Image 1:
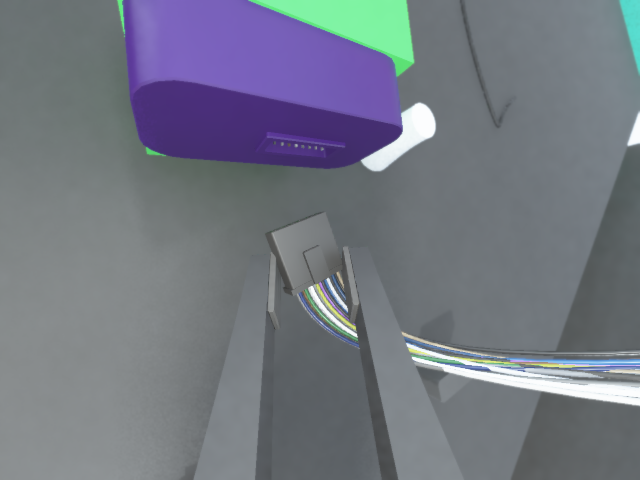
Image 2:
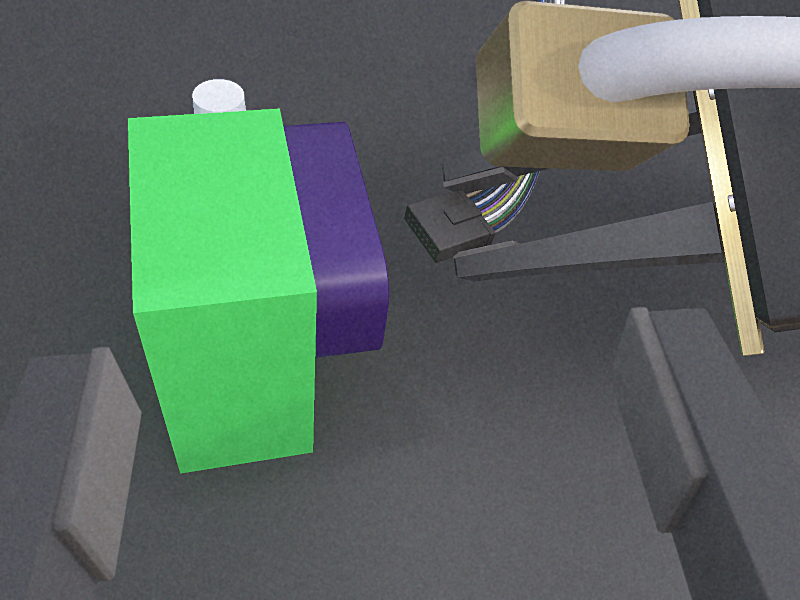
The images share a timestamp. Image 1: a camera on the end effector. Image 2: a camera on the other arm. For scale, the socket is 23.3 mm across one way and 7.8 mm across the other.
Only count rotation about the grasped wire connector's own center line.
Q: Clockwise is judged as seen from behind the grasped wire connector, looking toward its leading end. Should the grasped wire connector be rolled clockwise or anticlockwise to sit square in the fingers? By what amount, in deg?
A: anticlockwise, 28 deg
